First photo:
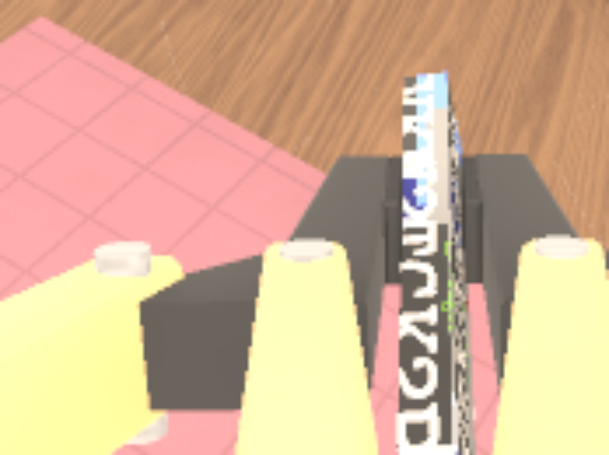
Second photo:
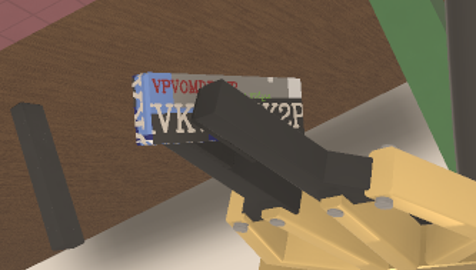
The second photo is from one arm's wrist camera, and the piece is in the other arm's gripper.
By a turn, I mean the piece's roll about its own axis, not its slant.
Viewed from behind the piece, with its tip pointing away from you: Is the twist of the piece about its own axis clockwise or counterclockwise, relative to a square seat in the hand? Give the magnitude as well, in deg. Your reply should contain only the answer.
counterclockwise, 9 deg
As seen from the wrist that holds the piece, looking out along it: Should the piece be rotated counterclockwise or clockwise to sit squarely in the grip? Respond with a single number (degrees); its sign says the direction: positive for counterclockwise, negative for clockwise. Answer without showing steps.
-9
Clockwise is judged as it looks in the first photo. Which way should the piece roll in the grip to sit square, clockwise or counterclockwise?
clockwise
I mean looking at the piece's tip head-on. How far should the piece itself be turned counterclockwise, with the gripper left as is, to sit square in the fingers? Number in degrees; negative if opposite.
9
